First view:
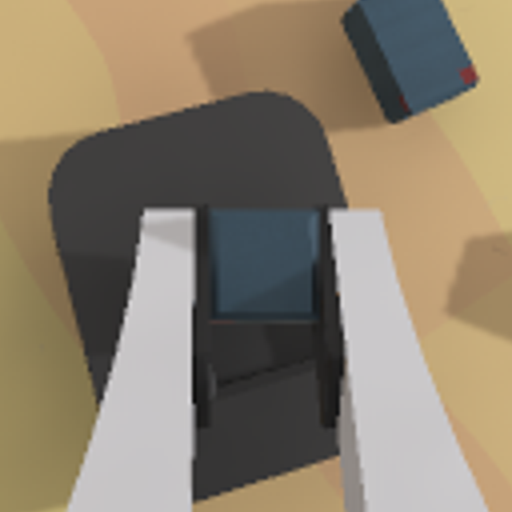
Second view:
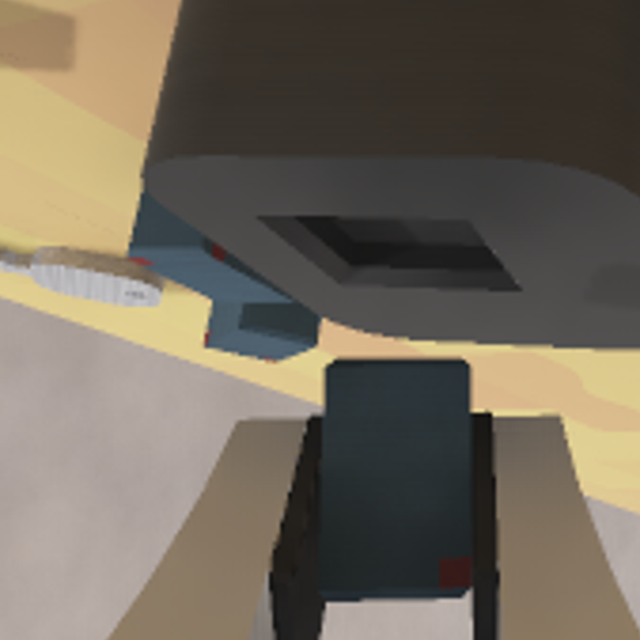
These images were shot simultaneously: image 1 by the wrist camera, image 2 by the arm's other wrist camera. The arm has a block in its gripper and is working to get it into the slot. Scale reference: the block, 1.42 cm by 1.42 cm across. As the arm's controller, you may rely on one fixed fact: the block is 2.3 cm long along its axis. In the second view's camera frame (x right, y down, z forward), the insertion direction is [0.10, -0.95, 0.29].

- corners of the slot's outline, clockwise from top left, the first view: (187, 273), (295, 242), (328, 354), (218, 388)
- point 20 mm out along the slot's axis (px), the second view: (367, 452)
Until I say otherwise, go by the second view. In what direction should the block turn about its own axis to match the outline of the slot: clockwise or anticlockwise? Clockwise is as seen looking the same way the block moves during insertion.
anticlockwise
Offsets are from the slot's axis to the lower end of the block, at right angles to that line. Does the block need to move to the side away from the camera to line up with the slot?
No
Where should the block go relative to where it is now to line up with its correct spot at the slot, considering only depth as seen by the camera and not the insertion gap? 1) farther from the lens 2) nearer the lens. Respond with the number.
2
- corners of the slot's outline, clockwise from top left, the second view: (277, 221), (457, 225), (505, 286), (348, 281)
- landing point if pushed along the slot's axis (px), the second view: (416, 274)
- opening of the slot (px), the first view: (257, 314)
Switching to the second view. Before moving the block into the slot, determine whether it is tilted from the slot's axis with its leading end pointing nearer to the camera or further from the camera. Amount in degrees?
nearer, 1°
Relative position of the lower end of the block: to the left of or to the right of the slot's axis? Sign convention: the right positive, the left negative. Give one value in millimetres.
2.2
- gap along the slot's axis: 10.5 mm
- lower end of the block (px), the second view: (402, 370)
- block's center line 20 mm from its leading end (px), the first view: (263, 266)
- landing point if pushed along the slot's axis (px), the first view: (247, 277)
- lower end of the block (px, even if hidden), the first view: (258, 275)
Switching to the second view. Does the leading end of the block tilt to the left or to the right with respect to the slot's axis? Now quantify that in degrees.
left, 7°
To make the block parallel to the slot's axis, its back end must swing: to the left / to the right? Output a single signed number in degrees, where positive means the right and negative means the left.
-7
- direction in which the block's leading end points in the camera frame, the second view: [-0.02, -0.96, 0.27]
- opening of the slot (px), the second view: (397, 256)
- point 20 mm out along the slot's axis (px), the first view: (281, 313)
